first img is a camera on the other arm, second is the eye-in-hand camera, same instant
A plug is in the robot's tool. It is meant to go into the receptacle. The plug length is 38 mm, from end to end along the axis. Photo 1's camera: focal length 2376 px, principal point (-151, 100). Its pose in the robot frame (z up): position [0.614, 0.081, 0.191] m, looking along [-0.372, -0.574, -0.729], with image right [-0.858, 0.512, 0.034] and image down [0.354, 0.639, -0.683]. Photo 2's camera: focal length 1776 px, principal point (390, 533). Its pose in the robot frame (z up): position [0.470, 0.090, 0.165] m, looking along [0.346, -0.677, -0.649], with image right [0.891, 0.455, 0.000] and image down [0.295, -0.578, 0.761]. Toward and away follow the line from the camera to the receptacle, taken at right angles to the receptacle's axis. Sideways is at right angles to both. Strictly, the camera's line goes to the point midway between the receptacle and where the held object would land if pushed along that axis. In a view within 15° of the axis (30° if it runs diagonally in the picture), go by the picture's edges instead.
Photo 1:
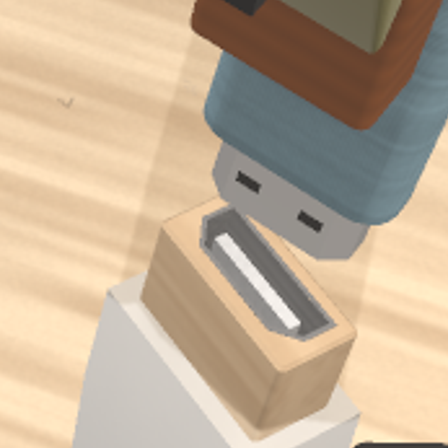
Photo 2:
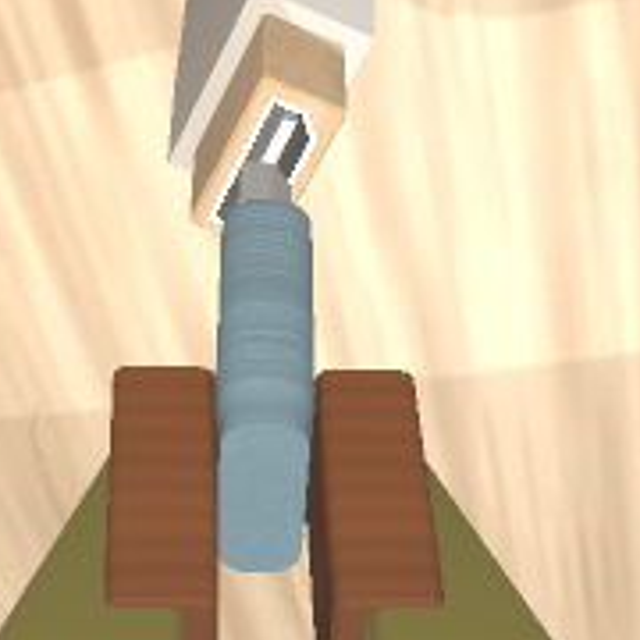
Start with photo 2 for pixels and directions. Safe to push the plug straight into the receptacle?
No. Roll the plug 22° clockwise, as seen from its rear end. Then guide it straight in.
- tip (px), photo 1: (281, 214)
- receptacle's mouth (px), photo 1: (259, 275)
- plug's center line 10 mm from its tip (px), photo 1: (308, 145)
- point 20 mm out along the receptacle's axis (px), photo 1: (308, 136)
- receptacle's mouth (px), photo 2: (266, 170)
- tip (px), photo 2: (264, 225)
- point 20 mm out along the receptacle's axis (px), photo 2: (263, 298)
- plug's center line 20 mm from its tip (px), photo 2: (263, 358)
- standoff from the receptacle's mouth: 0.91 cm
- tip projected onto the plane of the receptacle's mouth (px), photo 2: (265, 170)
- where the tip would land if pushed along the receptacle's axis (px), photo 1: (259, 275)
